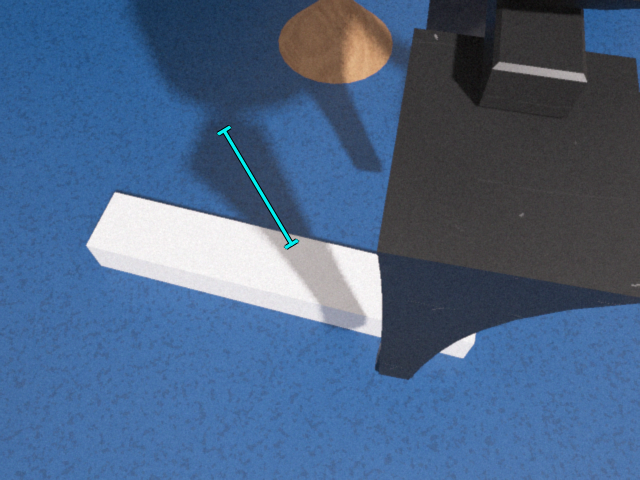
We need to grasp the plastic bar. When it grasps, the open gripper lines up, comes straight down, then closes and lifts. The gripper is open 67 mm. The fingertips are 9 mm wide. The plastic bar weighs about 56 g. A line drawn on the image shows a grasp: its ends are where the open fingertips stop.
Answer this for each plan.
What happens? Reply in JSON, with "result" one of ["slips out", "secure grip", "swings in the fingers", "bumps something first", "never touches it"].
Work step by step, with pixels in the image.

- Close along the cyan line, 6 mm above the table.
Open fingertips: (224, 130) and (291, 244)
Way in: a finger hits the plastic bar at (279, 238).
Answer: {"result": "bumps something first"}
